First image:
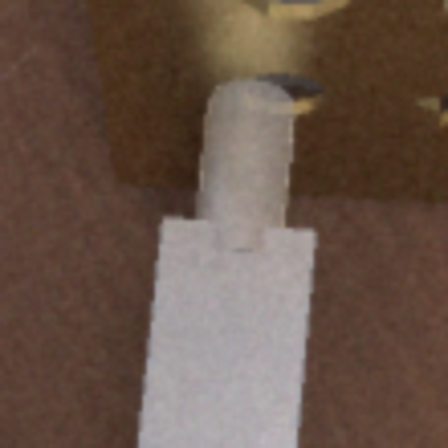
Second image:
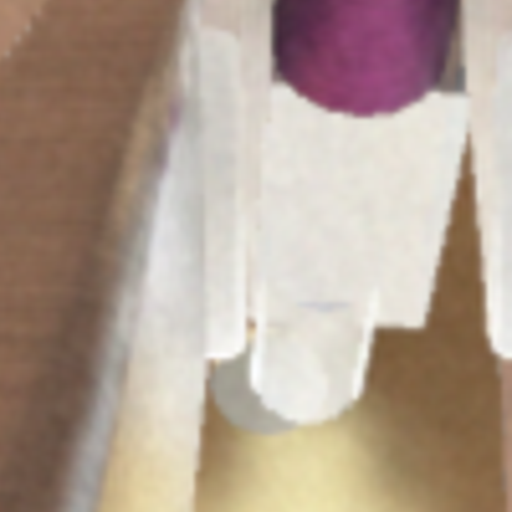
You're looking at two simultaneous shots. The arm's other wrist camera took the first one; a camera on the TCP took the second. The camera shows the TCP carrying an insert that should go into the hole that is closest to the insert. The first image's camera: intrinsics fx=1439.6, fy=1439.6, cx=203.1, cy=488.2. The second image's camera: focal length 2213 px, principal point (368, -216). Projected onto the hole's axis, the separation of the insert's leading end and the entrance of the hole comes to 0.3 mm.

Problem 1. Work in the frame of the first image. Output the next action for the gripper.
Swing the insert's tail end 2 degrees right, pivoting on its tip. Shift the insert 3.1 mm right. Then slide it straight in.
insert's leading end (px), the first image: (252, 96)
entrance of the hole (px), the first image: (281, 94)
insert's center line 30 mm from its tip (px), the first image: (225, 362)
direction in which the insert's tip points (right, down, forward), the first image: [0.10, -0.98, 0.16]
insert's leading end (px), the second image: (305, 377)
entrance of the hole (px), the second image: (269, 380)
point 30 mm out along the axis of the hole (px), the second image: (279, 186)
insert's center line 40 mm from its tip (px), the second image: (349, 102)
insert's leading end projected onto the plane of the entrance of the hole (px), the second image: (305, 379)
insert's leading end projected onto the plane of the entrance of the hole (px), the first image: (252, 93)
